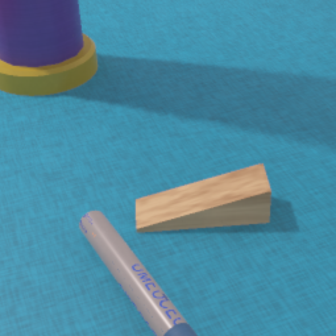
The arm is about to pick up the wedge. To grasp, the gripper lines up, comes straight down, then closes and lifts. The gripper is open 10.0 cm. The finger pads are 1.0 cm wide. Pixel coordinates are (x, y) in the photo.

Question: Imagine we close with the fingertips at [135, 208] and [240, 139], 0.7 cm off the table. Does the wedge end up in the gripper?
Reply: No.
